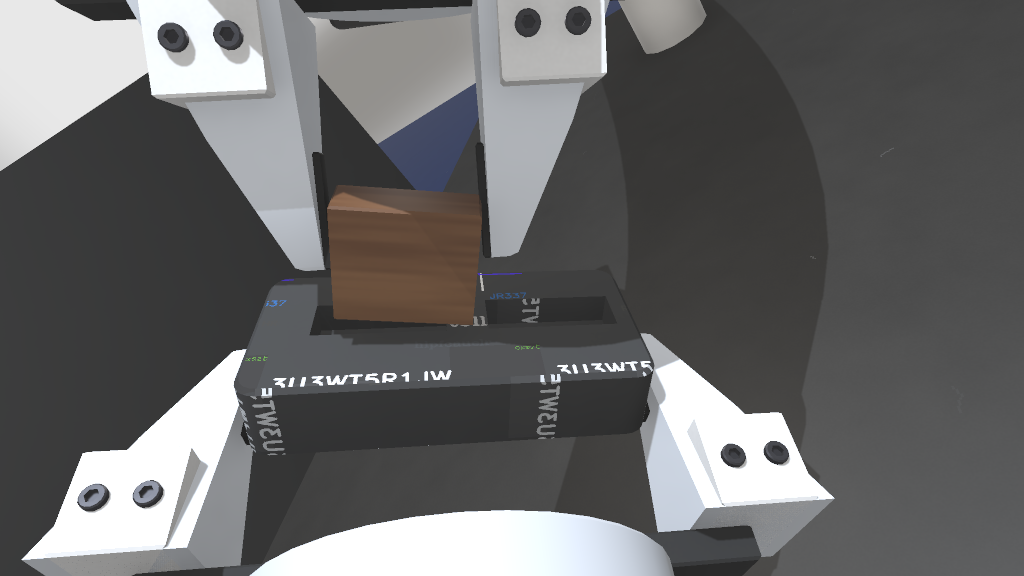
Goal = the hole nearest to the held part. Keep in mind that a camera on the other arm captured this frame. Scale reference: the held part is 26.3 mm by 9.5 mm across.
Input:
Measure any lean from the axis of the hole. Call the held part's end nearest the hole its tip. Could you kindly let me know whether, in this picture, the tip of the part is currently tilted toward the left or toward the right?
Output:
The tip is tilted toward the left.

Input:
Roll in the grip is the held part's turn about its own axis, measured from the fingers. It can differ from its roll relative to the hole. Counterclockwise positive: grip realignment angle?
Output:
+3°

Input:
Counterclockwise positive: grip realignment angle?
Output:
+3°

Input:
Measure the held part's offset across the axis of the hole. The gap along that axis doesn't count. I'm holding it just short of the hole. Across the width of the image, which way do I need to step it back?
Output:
To the left.

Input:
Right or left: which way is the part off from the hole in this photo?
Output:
It's off to the right.

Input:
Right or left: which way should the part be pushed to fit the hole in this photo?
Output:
It should be pushed to the left.

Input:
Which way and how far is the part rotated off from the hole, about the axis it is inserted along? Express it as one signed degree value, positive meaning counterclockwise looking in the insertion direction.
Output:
-3°

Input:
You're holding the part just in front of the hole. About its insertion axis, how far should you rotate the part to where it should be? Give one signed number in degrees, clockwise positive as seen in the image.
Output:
-3°

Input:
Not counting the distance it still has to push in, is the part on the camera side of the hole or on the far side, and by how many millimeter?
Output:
On the camera side, 5.4 mm.

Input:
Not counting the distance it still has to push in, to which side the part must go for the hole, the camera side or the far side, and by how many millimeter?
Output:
To the far side, 5.4 mm.
